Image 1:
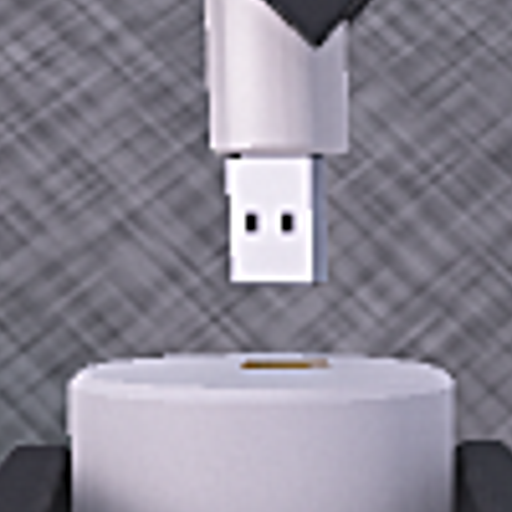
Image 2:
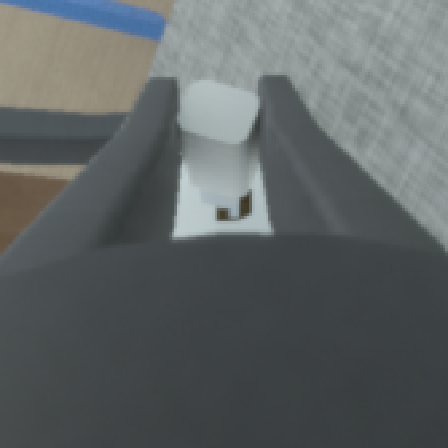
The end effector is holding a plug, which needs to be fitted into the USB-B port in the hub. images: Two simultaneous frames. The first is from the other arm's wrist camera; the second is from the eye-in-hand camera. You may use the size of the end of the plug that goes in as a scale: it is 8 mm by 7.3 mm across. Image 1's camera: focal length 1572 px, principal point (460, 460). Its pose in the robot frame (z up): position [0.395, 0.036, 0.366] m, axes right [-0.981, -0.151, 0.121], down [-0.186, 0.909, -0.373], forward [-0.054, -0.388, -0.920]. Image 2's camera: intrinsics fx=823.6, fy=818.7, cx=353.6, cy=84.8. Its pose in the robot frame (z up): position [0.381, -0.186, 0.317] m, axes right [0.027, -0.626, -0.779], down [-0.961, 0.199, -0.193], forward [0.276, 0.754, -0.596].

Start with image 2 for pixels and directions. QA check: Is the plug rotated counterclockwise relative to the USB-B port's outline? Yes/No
No

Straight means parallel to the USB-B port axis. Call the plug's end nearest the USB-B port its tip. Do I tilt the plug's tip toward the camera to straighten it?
No.

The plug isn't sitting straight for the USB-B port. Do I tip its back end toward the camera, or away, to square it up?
Toward

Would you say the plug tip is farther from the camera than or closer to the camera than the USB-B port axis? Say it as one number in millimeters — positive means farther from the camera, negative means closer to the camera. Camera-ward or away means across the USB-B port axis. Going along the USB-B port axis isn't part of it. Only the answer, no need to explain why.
0
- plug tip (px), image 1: (286, 281)
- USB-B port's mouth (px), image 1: (286, 363)
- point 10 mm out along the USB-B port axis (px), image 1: (285, 260)
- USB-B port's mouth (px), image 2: (233, 201)
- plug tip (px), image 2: (224, 190)
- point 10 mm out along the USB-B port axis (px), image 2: (234, 186)
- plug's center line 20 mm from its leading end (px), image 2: (221, 153)
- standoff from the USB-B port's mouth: 8 mm
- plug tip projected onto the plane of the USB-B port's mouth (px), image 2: (225, 202)
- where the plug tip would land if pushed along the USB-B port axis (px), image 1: (286, 365)
